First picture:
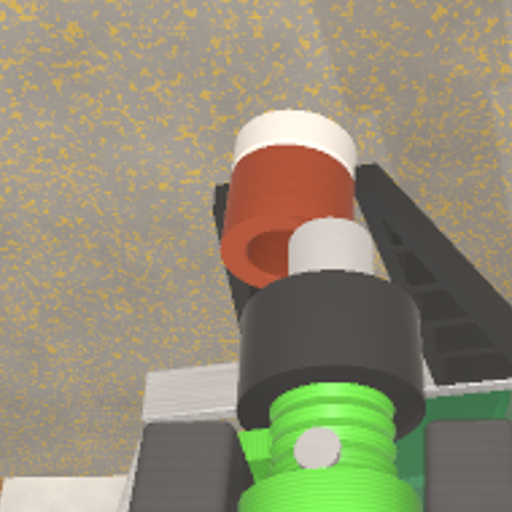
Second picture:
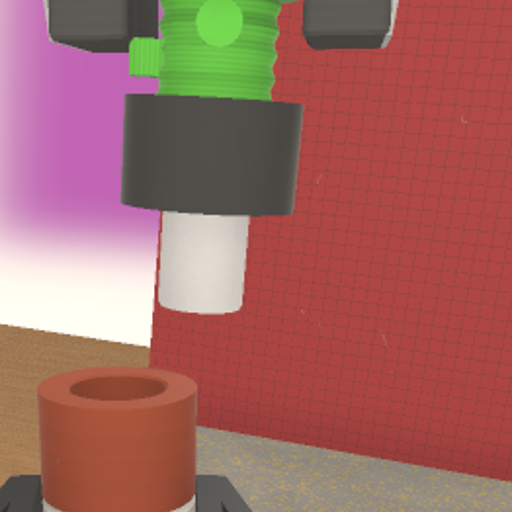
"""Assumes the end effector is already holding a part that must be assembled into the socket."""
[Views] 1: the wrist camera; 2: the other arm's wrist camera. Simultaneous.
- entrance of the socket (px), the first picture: [286, 256]
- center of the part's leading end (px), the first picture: [331, 243]
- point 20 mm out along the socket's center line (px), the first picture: [276, 362]
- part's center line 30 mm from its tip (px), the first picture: [332, 428]
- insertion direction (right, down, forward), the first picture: [-0.01, -0.82, 0.57]
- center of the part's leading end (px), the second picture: [199, 305]
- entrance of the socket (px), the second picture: [117, 386]
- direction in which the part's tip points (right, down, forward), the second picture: [-0.06, 0.94, 0.32]
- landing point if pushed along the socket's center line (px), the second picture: [199, 363]
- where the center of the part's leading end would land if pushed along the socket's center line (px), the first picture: [333, 198]
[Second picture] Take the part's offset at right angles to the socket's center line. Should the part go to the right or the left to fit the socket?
It should go to the left.
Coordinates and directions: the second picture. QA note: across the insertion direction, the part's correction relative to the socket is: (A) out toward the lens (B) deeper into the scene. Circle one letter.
A
